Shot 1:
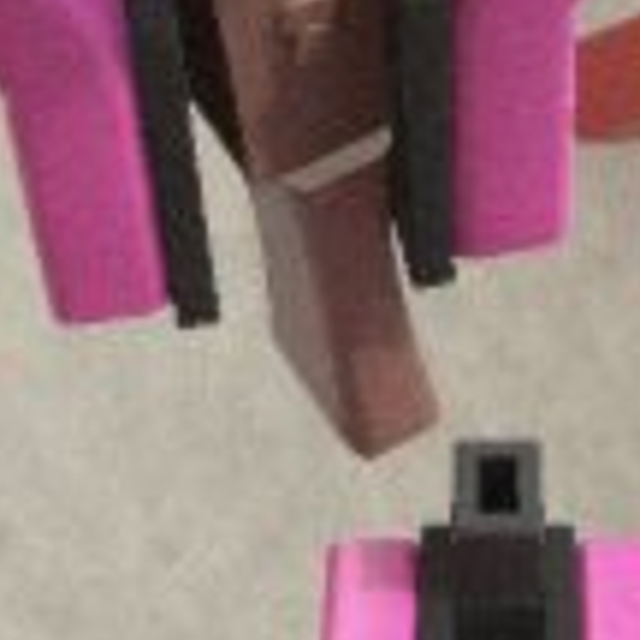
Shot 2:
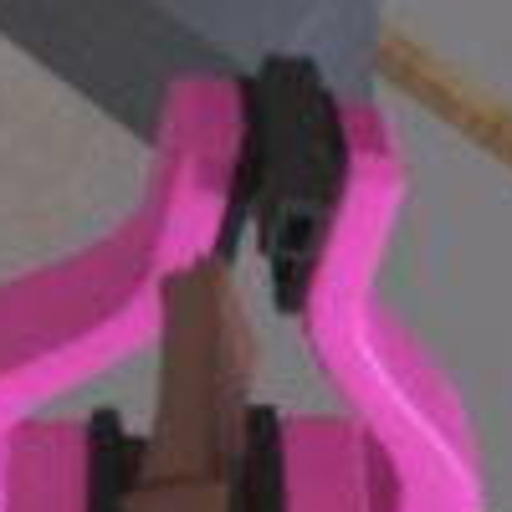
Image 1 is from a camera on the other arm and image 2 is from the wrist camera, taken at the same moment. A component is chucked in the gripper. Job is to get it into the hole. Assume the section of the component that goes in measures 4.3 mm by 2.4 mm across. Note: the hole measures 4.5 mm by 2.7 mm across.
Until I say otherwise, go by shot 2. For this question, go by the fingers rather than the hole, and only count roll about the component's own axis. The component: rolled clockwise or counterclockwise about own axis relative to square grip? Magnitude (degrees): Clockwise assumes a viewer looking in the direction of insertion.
counterclockwise, 17°
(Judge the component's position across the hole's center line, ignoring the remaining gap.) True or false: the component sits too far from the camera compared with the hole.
False
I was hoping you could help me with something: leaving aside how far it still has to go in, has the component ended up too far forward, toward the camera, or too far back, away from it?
forward
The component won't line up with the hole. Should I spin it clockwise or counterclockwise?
Spin it 31° clockwise.
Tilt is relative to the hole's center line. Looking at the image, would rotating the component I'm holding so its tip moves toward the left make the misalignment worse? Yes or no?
No
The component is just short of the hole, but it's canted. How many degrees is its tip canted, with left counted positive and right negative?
-5°
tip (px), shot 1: x=368, y=431
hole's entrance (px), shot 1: x=497, y=483
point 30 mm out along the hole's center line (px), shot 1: x=497, y=166
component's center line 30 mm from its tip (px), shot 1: x=291, y=92
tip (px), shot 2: x=214, y=268
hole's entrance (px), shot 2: x=296, y=233
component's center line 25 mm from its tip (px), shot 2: x=196, y=479
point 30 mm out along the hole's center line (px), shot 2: x=320, y=481
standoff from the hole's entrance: 0.6 cm
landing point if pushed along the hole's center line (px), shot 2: x=212, y=223
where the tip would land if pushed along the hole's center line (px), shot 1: x=372, y=485
